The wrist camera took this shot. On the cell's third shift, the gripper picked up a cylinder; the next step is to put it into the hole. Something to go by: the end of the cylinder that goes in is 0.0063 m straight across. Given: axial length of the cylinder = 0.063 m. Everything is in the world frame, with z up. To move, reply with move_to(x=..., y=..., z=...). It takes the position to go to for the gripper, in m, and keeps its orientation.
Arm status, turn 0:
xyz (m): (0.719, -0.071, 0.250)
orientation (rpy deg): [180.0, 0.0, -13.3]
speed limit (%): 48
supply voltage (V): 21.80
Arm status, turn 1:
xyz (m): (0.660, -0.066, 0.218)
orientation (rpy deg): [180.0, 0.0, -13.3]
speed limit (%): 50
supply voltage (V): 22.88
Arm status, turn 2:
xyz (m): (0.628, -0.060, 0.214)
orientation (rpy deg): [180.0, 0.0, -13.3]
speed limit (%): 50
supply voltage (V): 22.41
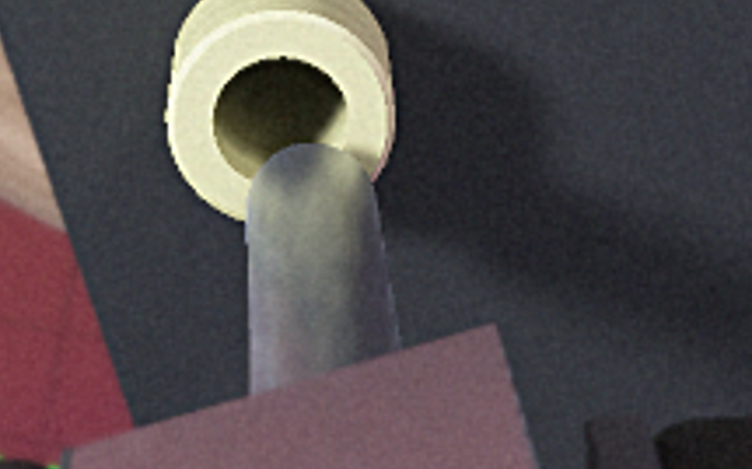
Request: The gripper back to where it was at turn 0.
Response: move_to(x=0.719, y=-0.071, z=0.250)
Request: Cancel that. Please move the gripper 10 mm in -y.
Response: move_to(x=0.628, y=-0.070, z=0.214)
